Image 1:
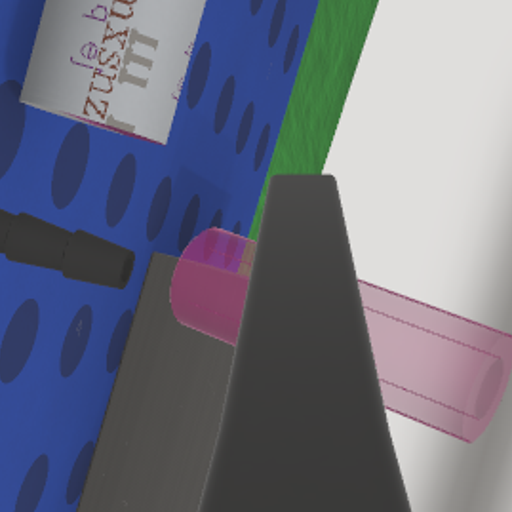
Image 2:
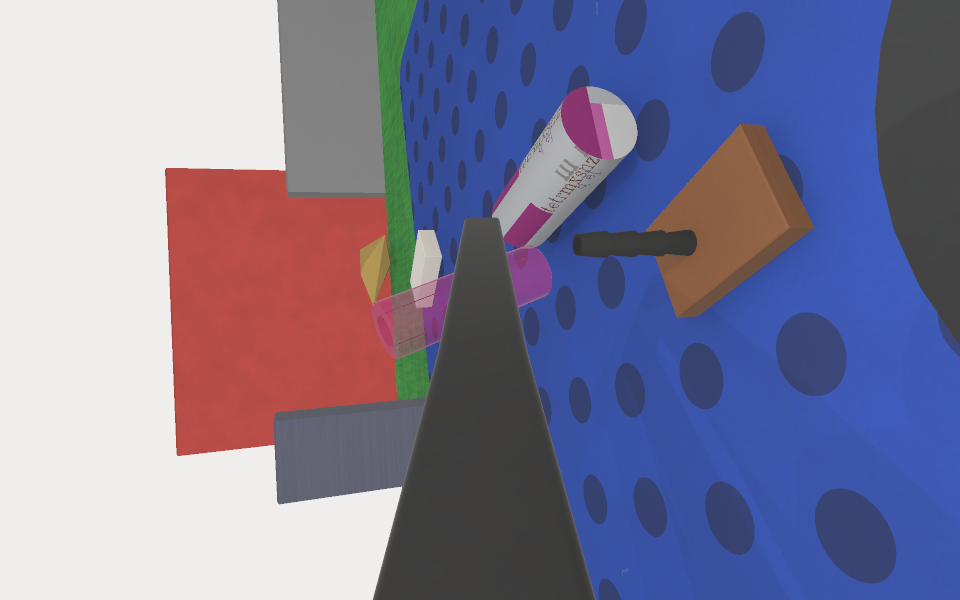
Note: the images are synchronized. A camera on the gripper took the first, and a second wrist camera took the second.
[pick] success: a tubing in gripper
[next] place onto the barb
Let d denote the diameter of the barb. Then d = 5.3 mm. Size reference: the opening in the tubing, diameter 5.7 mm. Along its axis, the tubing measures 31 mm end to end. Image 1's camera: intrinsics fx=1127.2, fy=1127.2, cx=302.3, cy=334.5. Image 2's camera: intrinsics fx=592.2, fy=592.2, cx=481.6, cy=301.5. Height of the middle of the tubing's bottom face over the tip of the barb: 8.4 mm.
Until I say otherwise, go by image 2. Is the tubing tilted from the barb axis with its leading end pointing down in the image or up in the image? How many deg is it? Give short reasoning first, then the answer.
Leading end at (536, 270)
30 mm back along its center line: (390, 329)
If it were straight, that would be at (373, 275)
The difference has a component of 52.2 px down in the image
At about 5.97 px/mm, that's 52.2 / 5.97 = 8.7 mm
Its rear end leans asin(8.7 / 30) = 17° that way, so its leading end points up in the image
Answer: Up, 17 degrees

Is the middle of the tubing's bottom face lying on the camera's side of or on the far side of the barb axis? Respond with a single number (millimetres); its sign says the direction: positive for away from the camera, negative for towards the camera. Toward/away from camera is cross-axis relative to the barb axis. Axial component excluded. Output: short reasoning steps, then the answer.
Image 2: leading end at (536, 270), barb at (577, 244)
Image 1: leading end at (200, 276), barb at (127, 270)
Let g be the gap along the axis, d the offset away from image 2's camera, and s the offset downward in image 2
s ≈ 4.6 mm
In image 2 it looks 7.5 mm out along the axis: 0.89 g + 0.46 d - 0.01 s = 7.5
In image 1 it looks -1.6 mm across the axis (down is positive): -0.96 d - 0.28 s = -1.6
Solving: g = 8.3 mm, d = 0.3 mm
Answer: +0.3

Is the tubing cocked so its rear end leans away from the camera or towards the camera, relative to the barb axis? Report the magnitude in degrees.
Towards, 10 degrees
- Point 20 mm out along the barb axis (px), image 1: (313, 327)
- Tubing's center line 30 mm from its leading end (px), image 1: (479, 384)
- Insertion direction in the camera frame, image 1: [-0.95, -0.29, 0.11]
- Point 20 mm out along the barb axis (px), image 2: (476, 246)
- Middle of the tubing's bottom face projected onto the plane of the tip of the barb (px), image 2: (576, 269)
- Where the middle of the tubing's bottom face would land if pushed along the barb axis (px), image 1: (120, 251)

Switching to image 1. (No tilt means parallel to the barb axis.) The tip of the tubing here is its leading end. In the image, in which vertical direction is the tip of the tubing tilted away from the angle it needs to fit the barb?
Up
